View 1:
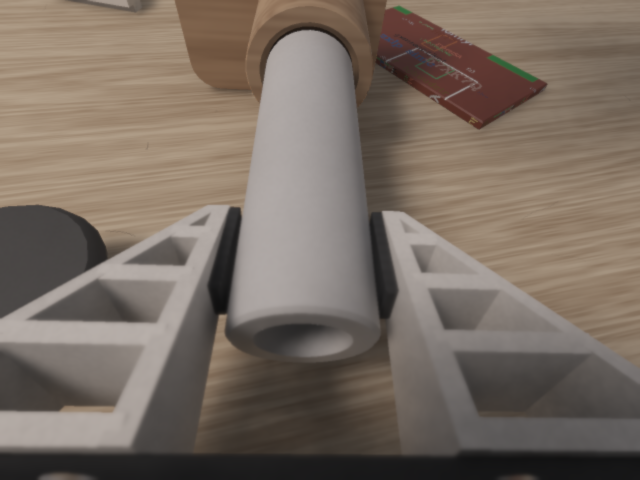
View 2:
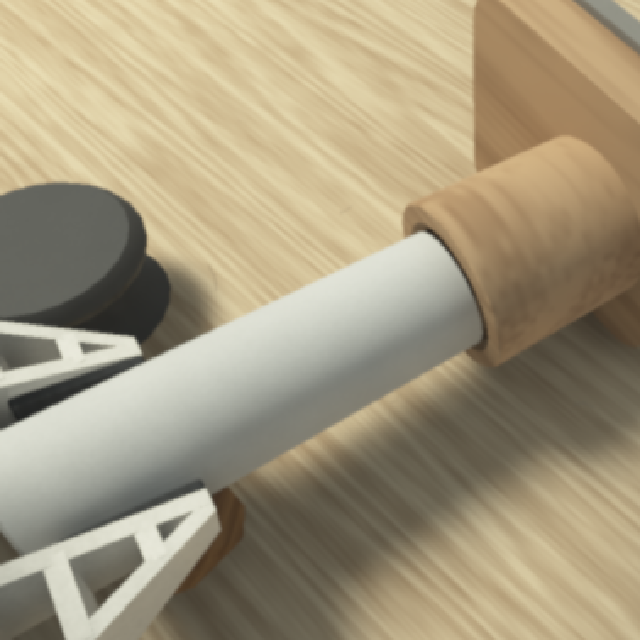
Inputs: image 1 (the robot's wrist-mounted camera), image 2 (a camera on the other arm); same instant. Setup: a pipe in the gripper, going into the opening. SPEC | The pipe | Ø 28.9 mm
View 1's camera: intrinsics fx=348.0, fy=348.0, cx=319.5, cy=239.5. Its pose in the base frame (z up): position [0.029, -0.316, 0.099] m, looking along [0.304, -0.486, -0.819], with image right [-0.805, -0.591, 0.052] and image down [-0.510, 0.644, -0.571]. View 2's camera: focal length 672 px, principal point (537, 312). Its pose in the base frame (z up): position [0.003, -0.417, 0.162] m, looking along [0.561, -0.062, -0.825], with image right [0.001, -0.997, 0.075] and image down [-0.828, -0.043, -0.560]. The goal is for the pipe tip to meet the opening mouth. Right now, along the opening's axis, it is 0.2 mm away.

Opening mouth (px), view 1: (309, 75)
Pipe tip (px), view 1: (309, 76)
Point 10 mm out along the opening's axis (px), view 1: (309, 93)
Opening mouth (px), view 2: (448, 288)
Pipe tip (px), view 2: (447, 288)
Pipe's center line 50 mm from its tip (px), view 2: (237, 398)
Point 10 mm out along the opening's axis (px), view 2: (410, 308)
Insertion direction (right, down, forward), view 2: [0.80, -0.46, 0.38]
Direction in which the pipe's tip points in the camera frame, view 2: [0.80, -0.46, 0.38]
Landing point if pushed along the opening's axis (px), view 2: (448, 288)
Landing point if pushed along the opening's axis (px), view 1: (309, 75)
